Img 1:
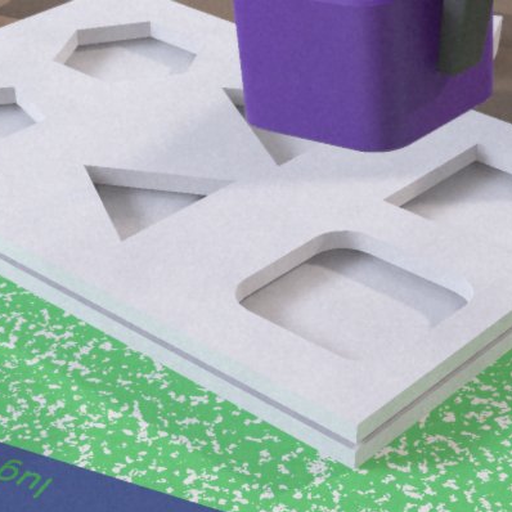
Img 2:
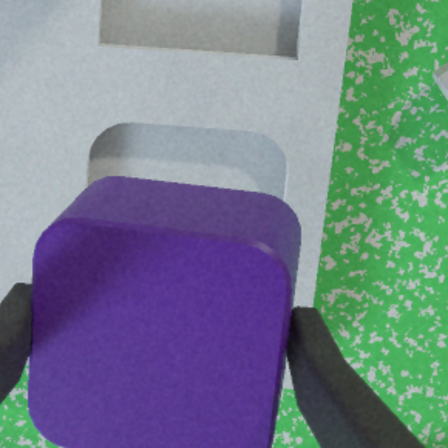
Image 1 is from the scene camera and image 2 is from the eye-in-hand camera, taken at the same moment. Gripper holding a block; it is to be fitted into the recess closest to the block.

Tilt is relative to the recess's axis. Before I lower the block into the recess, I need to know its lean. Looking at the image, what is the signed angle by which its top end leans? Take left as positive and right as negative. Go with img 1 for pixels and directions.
7°
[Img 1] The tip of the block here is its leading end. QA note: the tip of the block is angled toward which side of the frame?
Right
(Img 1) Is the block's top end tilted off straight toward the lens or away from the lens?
Away from the lens, 5 degrees.
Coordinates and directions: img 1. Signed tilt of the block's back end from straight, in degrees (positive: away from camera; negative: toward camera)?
+5°
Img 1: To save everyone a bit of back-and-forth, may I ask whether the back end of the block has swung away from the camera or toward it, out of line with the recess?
Away
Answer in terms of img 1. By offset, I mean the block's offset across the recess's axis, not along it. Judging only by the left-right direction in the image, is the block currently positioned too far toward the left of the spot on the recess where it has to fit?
No
